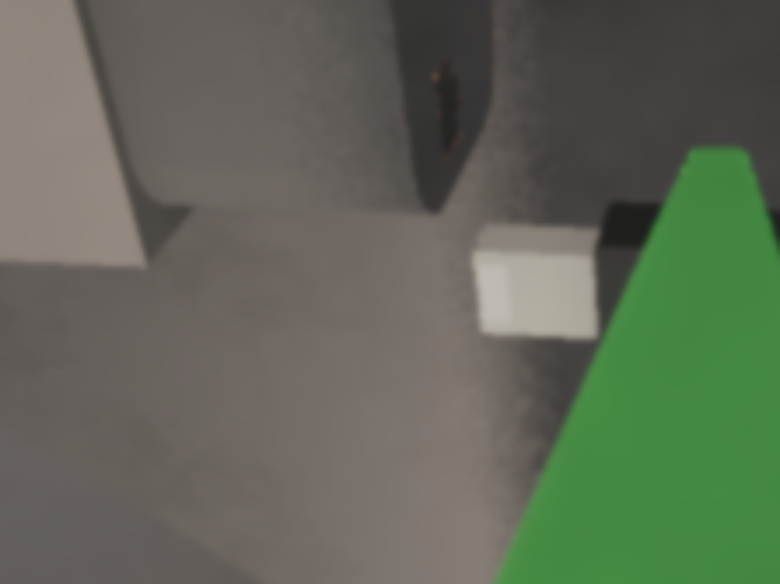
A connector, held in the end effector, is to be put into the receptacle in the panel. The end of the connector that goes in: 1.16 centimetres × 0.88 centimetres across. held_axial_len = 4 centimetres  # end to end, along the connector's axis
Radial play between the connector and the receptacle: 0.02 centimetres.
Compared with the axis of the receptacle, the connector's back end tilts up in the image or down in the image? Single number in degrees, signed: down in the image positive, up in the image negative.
0.0

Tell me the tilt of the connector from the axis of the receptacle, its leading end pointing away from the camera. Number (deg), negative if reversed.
0.0

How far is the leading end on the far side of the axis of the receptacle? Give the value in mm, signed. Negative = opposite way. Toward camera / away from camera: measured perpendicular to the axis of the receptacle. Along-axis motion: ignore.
-15.1

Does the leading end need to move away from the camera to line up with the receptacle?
yes

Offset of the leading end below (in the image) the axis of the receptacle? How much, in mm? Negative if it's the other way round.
21.8

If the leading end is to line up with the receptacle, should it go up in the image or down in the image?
up

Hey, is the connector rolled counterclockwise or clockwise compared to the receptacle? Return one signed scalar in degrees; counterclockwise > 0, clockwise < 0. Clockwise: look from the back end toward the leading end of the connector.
-1.7
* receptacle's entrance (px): (447, 107)
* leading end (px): (482, 278)
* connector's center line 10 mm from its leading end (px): (563, 282)
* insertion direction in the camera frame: [-1.00, -0.05, 0.07]
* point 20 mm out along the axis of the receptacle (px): (594, 112)
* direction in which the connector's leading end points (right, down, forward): [-1.00, -0.05, 0.07]
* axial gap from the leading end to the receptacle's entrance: 9.3 mm
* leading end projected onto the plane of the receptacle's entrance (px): (409, 275)
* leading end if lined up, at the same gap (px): (515, 109)
